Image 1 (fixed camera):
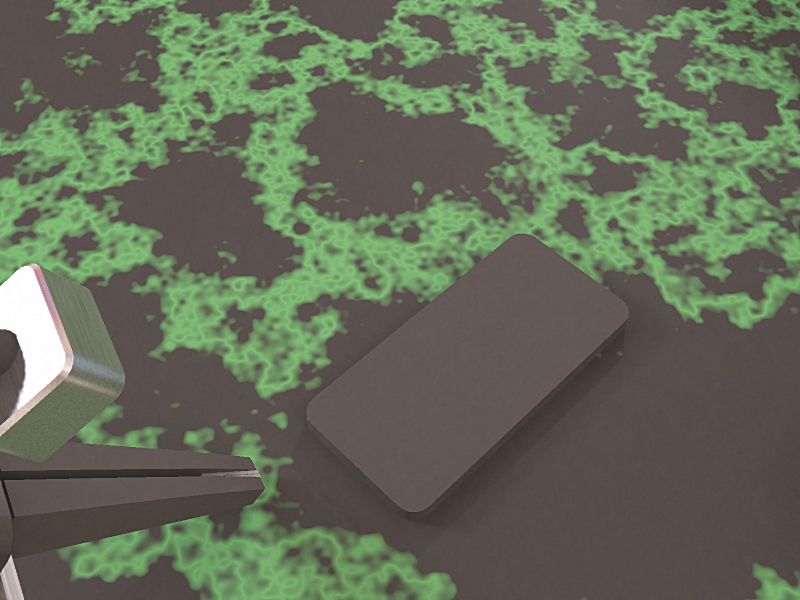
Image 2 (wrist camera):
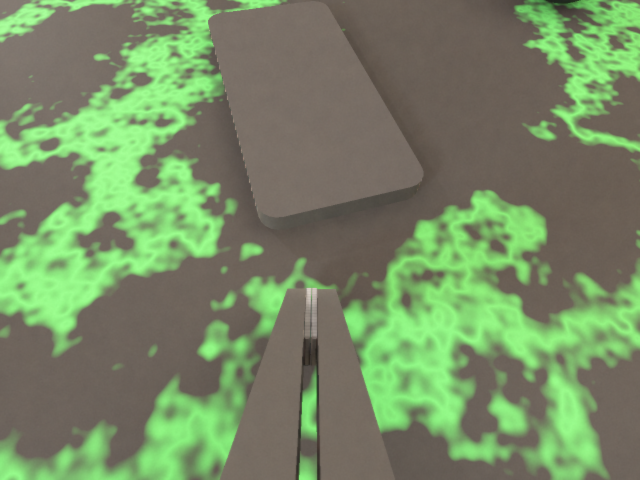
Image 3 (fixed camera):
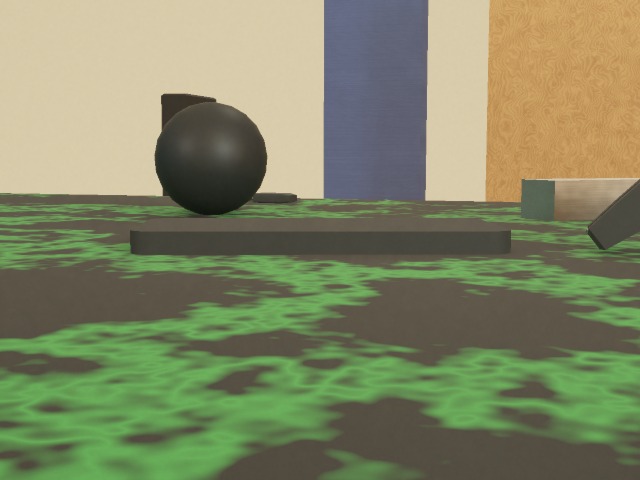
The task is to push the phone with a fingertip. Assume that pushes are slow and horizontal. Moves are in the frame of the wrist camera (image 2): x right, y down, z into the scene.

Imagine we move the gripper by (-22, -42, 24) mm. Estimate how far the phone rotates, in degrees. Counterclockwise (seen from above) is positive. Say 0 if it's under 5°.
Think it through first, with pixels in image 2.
The push goes from (311, 299) to (259, 186).
In image 2, it goes mostly up.
The center of mass is at (299, 92).
The push's line passes left of the center of mass.
Pushing up, left of the center of mass, turns it clockwise.
Answer: -7
